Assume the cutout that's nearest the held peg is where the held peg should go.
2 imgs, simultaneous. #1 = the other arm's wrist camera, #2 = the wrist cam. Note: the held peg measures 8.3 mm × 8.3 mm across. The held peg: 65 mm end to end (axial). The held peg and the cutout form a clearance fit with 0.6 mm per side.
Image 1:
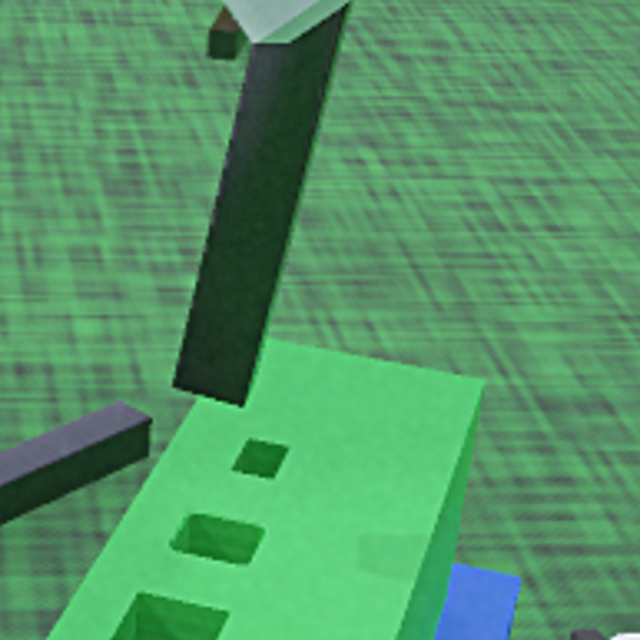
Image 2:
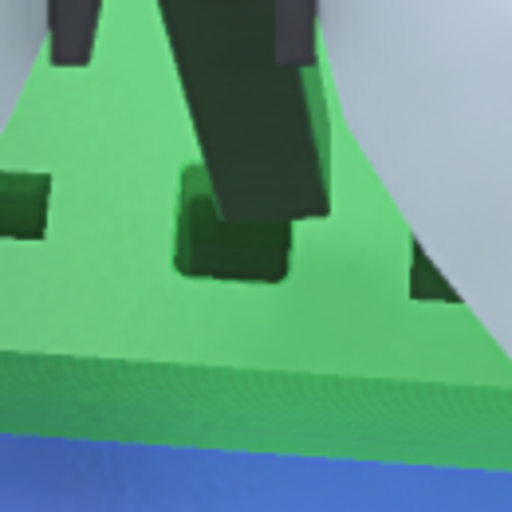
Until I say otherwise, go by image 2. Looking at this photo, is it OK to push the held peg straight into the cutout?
No. Swing the held peg's top 5° right and 7° down in the image, pivoting on its tip. Roll it 4° clockwise, as seen from its top. Shift the held peg 3 mm left and 2 mm up in the image. Then guide it straight in.
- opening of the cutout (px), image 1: x=219, y=536
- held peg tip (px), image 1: x=214, y=384
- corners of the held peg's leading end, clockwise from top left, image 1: x=185, y=361, x=256, y=381, x=243, y=408, x=170, y=387
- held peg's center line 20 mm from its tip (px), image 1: x=255, y=214
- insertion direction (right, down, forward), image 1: [-0.07, 0.85, 0.52]
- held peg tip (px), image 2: x=274, y=166
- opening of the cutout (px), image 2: x=234, y=220
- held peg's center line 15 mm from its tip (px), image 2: x=254, y=79
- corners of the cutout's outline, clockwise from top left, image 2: x=182, y=160, x=296, y=168, x=288, y=283, x=172, y=274
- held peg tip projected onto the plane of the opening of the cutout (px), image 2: x=275, y=242
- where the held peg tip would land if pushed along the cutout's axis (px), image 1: x=198, y=548

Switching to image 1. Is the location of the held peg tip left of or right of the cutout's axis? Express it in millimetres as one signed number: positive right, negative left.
-2

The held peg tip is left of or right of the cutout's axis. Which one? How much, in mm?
2 mm left
